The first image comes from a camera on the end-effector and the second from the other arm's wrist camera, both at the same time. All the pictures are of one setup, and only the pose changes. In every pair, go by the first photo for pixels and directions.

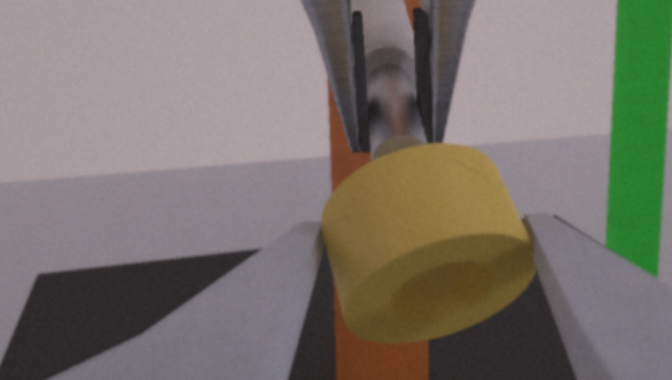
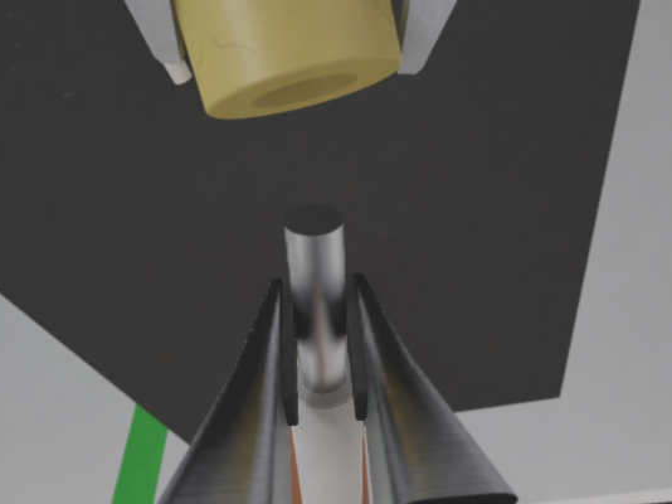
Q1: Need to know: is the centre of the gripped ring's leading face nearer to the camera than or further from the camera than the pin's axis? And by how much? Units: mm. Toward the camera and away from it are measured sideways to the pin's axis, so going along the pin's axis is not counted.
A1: nearer, 4.3 mm
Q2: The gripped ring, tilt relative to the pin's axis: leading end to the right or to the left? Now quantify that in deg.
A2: left, 8.2°
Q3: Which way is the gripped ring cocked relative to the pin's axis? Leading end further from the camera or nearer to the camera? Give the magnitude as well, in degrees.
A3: nearer, 27.7°
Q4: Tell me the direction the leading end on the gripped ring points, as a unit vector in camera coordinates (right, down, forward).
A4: [-0.27, -0.72, 0.64]

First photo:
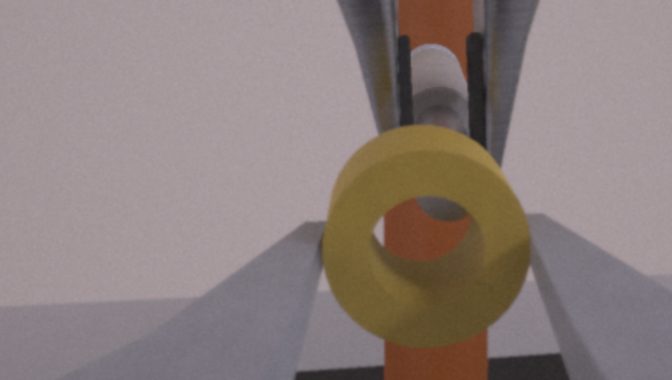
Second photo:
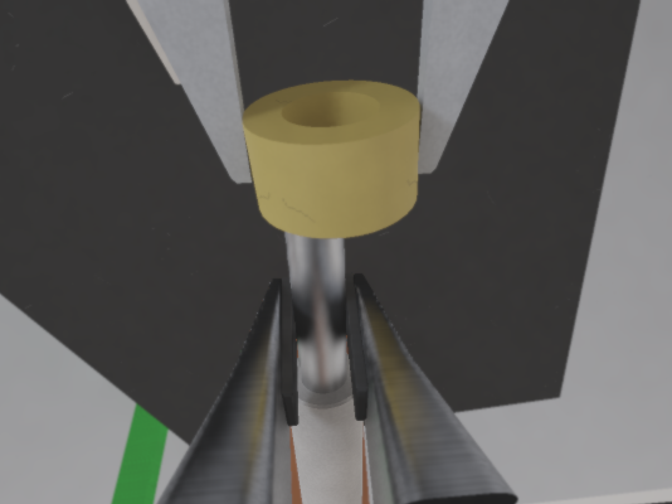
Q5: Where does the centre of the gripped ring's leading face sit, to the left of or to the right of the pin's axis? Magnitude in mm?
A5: left, 4.9 mm
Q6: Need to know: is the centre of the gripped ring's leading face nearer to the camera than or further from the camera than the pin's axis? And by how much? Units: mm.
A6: further, 2.7 mm
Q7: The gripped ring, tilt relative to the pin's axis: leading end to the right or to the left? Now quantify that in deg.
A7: left, 2.8°
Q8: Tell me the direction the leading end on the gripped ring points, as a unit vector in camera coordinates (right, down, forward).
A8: [-0.03, -0.20, 0.98]

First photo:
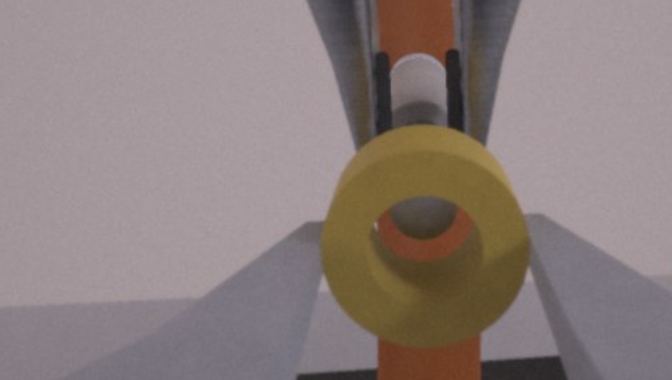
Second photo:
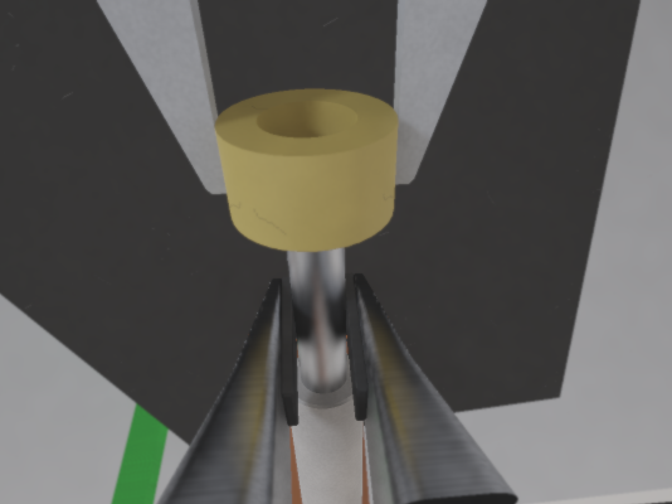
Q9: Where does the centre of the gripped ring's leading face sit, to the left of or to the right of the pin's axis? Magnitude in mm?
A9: 0.0 mm
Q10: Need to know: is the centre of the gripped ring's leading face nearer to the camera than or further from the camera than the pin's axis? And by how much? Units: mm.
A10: 0.0 mm
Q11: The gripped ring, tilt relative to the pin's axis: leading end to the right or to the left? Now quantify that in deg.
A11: 0.0°
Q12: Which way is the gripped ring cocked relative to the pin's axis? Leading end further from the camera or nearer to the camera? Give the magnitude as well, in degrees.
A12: 0.0°
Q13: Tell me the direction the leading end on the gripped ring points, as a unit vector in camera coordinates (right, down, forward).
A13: [0.02, -0.20, 0.98]

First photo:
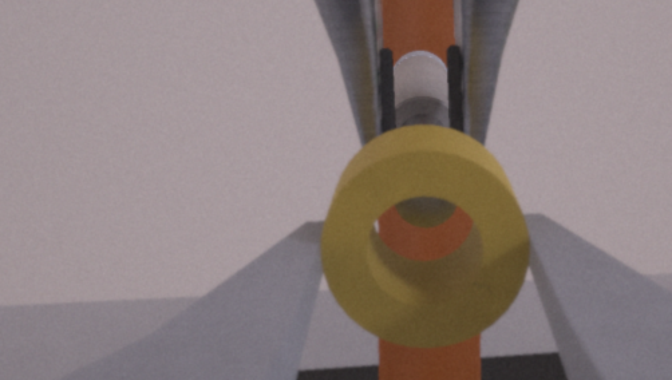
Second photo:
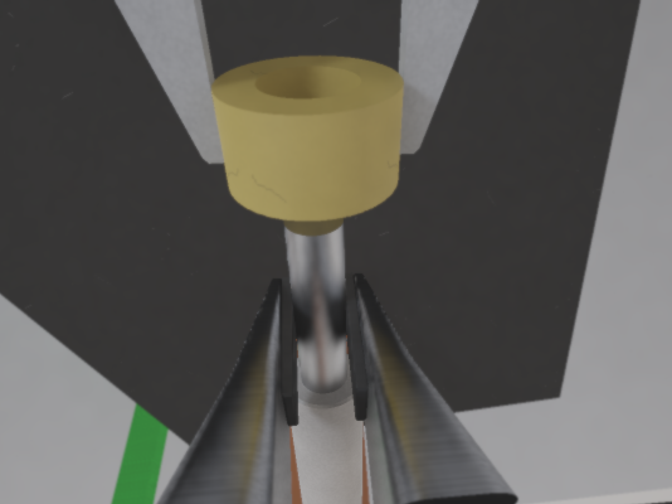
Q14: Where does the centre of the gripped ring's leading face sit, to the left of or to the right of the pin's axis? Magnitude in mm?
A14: left, 0.5 mm
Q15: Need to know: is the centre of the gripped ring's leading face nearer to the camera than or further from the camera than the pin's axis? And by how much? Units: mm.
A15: 0.0 mm
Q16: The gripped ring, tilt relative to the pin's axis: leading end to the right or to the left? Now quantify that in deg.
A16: right, 0.1°
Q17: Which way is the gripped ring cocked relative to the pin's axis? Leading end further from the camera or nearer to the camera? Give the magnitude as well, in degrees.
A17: nearer, 0.1°
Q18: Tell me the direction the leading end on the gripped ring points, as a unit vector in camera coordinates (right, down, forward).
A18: [0.02, -0.20, 0.98]
